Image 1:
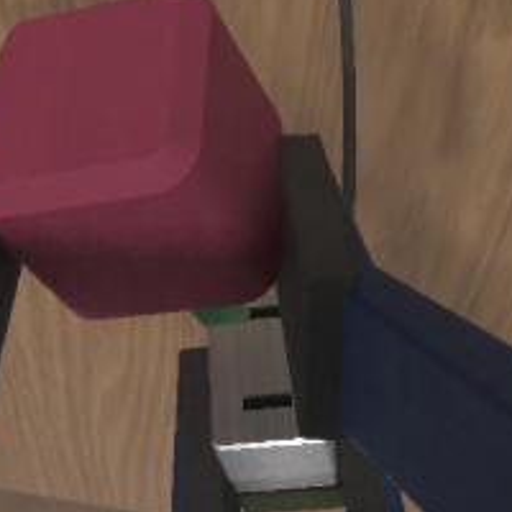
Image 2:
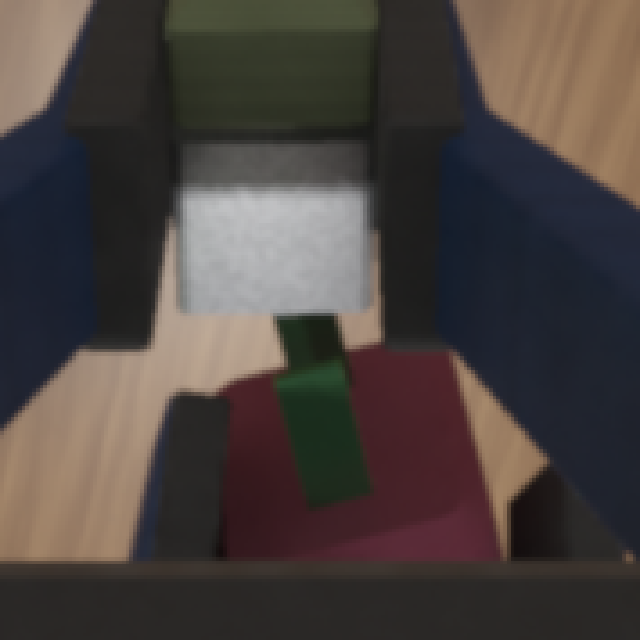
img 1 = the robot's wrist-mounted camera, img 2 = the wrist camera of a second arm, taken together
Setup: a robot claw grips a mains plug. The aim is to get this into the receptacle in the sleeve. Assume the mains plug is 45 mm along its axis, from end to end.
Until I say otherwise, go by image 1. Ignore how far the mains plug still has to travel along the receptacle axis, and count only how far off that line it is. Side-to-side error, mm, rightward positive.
-1 mm

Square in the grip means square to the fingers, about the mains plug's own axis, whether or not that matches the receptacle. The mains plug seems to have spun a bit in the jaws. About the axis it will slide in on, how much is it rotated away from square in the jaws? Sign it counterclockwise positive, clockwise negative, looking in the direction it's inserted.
-6°

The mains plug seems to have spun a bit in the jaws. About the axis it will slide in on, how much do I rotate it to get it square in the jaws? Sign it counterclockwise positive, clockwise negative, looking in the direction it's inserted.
6°

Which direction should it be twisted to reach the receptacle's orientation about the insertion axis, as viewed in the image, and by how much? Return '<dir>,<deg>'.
counterclockwise,6

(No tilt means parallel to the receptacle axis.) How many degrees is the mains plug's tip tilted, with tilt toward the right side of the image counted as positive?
11°

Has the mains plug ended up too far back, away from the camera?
Yes

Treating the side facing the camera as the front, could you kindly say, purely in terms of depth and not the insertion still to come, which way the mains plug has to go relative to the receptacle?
Toward the front
